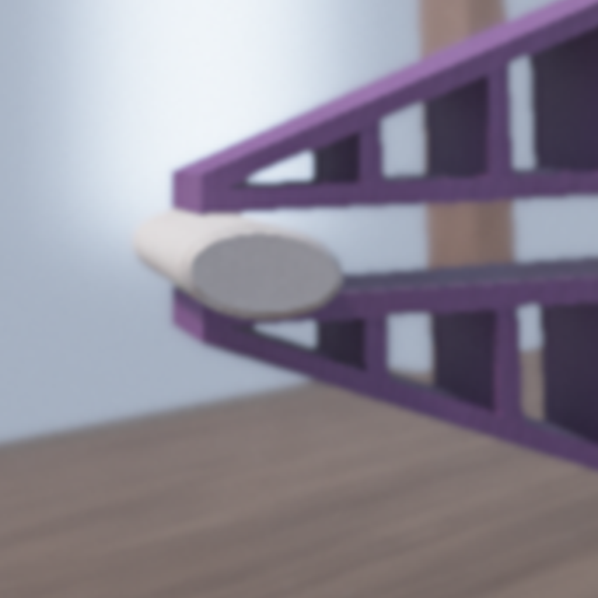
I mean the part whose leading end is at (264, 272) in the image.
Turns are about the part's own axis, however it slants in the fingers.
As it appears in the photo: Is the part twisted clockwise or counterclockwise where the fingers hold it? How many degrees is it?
7 deg clockwise
